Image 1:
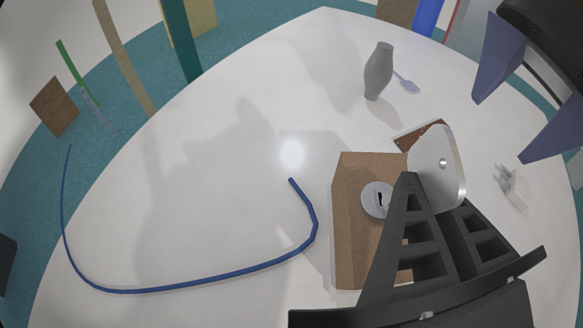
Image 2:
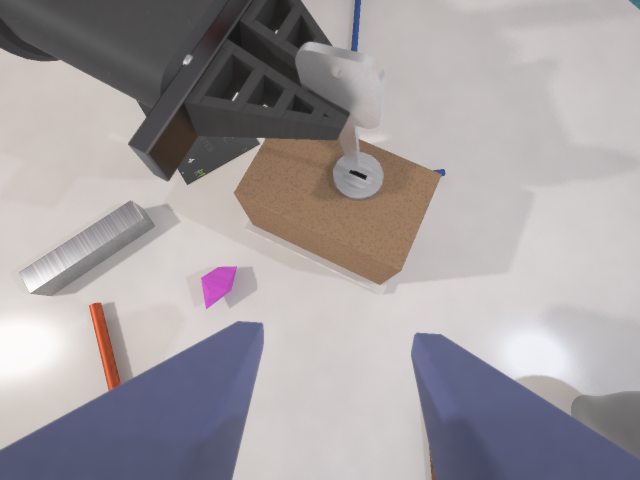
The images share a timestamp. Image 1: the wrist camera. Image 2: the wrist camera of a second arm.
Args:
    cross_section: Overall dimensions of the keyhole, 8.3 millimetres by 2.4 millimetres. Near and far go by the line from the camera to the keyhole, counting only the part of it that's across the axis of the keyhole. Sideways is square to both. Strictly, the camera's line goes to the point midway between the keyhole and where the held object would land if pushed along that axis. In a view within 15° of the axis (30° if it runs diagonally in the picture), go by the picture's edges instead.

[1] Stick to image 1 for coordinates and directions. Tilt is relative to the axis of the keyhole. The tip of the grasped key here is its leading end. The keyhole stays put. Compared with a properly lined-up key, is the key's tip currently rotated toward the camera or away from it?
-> The tip is rotated 7° away from the camera.
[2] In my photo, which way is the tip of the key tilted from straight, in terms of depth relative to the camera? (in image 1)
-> Away from the camera
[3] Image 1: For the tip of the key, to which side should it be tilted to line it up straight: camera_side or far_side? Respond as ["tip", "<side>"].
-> ["tip", "camera_side"]
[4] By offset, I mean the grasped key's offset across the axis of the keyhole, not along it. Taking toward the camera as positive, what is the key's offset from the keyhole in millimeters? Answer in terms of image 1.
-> 2.5 mm
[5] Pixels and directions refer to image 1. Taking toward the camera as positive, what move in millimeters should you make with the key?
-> -2.5 mm
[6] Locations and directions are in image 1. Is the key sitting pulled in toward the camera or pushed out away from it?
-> Pulled in toward the camera, 2.5 mm.
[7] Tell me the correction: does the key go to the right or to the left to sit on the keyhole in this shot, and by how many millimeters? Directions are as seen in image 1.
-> To the left, 2.6 millimeters
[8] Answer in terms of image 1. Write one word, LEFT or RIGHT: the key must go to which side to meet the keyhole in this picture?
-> LEFT
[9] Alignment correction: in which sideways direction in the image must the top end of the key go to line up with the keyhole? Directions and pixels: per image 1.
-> Left
